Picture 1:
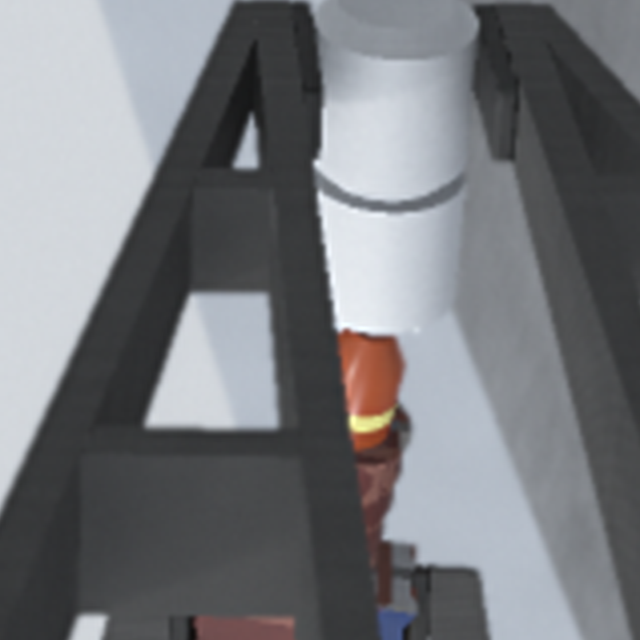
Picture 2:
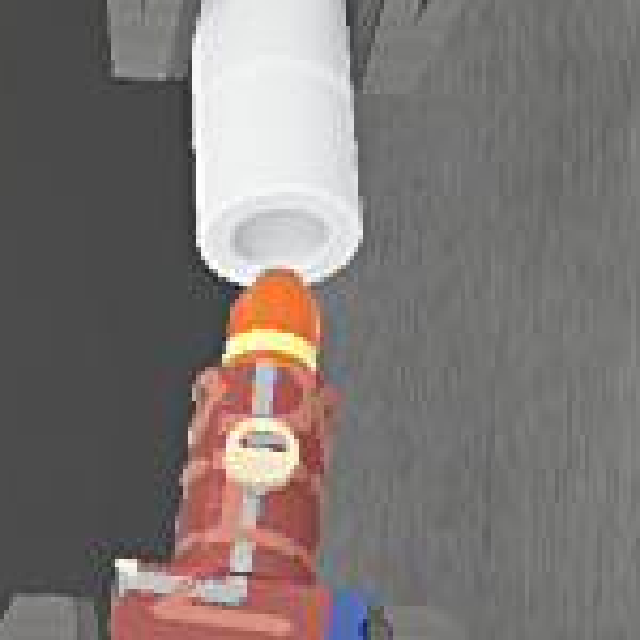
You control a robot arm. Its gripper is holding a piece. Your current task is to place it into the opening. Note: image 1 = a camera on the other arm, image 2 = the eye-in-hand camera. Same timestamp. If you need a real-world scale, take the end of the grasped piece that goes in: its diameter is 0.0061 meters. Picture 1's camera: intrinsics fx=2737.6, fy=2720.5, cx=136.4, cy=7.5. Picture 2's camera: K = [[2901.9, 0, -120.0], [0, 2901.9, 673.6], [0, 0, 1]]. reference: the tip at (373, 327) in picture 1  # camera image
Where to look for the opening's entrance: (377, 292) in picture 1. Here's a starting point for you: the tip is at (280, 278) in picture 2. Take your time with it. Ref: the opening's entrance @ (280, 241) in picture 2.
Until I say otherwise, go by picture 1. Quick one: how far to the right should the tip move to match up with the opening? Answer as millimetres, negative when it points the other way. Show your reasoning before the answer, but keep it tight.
Tip at (373, 327), opening at (377, 292)
Gap along the axis ≈ 3.2 mm
Pushed straight in, it lands at (375, 292)
Its miss has a component of 1.6 px to the left
Scale that way ≈ 13.93 px/mm
Offset = 1.6 / 13.93 = 0.1 mm
Answer: +0.1

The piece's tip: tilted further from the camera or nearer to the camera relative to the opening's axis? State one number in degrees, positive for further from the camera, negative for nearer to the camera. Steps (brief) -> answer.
Tip at (373, 327)
10 mm back along its center line: (347, 426)
If it were straight, that would be at (365, 438)
The difference has a component of 8.8 px further from the camera
At about 8.08 px/mm, that's 8.8 / 8.08 = 1.1 mm
Its back end leans asin(1.1 / 10) = 6° that way, so its tip points nearer to the camera
Answer: -6

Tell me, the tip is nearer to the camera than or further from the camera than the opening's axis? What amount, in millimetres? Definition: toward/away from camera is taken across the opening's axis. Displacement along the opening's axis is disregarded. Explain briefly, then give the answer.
Picture 1: tip at (373, 327), opening at (377, 292)
Picture 2: tip at (280, 278), opening at (280, 241)
Let g be the gap along the axis, d the offset away from picture 1's camera, and s the offset to the right in picture 1
s ≈ -0.1 mm
In picture 1 it looks 2.6 mm out along the axis: 0.83 g - 0.56 d = 2.6
In picture 2 it looks 2.5 mm out along the axis: 0.78 g + 0.62 d + 0.06 s = 2.5
Solving: g = 3.2 mm, d = 0.1 mm
Answer: further, 0.1 mm

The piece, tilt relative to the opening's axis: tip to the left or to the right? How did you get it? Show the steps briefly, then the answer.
Tip at (373, 327)
10 mm back along its center line: (347, 426)
If it were straight, that would be at (365, 438)
The difference has a component of 19.2 px to the left
At about 13.46 px/mm, that's 19.2 / 13.46 = 1.4 mm
Its back end leans asin(1.4 / 10) = 8° that way, so its tip points to the right
Answer: right

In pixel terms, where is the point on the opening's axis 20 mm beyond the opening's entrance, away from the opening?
(362, 511)

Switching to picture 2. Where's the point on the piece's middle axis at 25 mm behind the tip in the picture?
(239, 603)

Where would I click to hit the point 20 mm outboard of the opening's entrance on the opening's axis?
(293, 480)

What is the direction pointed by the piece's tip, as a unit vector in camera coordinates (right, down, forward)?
[0.16, -0.90, 0.40]

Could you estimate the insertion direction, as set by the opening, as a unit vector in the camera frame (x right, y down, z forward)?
[0.03, -0.86, 0.51]

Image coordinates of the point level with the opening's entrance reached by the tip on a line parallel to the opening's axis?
(278, 242)
